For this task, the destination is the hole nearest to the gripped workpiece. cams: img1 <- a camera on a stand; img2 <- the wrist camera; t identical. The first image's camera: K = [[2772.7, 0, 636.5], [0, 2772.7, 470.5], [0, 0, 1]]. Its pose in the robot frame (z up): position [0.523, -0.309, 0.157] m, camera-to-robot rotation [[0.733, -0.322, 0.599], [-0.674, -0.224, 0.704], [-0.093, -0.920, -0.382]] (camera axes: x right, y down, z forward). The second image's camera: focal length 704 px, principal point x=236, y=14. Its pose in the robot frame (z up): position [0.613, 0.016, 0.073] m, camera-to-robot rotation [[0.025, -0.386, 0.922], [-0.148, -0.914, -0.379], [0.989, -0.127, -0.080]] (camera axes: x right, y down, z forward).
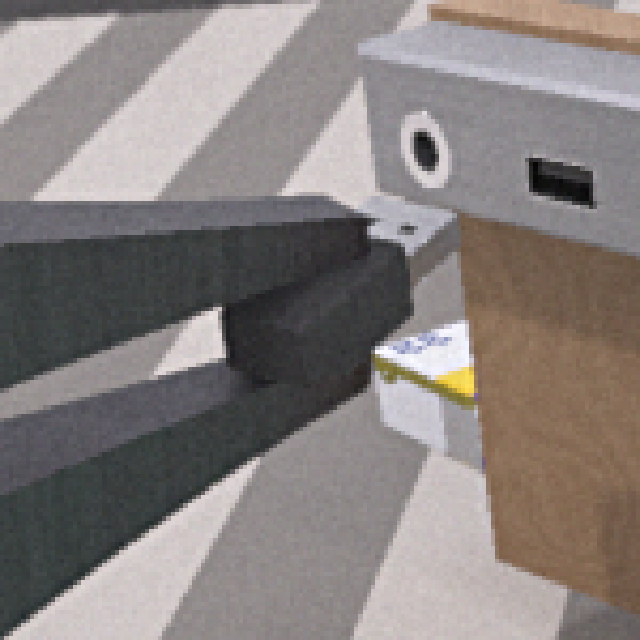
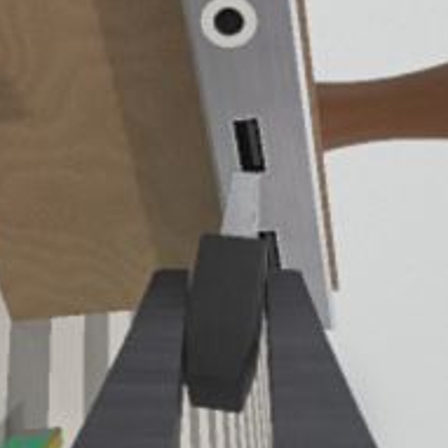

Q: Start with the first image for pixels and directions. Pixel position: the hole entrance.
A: x=560, y=182
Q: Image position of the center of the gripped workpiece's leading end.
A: x=417, y=219
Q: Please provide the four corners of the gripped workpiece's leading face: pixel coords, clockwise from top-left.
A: x=373, y=193, x=458, y=212, x=462, y=246, x=377, y=226
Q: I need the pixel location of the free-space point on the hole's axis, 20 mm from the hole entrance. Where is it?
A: x=432, y=226
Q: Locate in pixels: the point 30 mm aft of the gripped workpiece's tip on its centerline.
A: x=269, y=343
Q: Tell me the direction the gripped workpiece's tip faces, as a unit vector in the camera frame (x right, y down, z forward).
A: [0.49, -0.52, 0.70]
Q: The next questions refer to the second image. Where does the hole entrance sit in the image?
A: x=249, y=147
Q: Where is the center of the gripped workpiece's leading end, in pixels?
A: x=245, y=194
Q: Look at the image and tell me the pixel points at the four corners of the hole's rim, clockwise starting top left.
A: x=232, y=120, x=258, y=117, x=266, y=172, x=241, y=175
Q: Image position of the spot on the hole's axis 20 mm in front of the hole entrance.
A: x=248, y=214
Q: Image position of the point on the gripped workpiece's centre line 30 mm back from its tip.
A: x=215, y=382
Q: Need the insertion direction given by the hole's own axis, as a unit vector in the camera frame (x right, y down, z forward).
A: [0.02, -0.39, 0.92]
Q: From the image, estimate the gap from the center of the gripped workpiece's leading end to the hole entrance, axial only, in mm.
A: 19 mm
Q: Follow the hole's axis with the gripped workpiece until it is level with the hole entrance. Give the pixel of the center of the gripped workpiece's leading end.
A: x=247, y=130
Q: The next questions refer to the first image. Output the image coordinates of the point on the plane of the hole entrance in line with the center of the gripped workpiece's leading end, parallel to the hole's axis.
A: x=541, y=177
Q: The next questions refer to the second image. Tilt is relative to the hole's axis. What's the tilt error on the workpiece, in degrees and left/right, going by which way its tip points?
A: 7° right
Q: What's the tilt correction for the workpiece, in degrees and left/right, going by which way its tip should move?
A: 7° left
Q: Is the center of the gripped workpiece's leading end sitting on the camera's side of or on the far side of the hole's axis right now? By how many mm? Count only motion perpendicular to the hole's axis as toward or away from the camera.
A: camera's side, 4 mm
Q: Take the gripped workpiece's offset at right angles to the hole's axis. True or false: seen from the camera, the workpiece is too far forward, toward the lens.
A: True
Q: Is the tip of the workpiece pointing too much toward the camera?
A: Yes
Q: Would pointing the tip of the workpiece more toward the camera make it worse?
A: Yes
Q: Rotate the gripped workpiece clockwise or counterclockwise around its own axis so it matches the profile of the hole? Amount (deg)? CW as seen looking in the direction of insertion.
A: counterclockwise, 8°
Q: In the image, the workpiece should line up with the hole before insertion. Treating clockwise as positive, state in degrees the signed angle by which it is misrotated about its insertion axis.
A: +8°
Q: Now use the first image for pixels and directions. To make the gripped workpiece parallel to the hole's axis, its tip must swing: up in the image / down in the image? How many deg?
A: down, 15°
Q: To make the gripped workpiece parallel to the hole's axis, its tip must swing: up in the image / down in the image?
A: down
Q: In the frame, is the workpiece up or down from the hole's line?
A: It's up from the line in the frame.
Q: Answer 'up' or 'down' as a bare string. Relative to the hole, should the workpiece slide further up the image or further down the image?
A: down
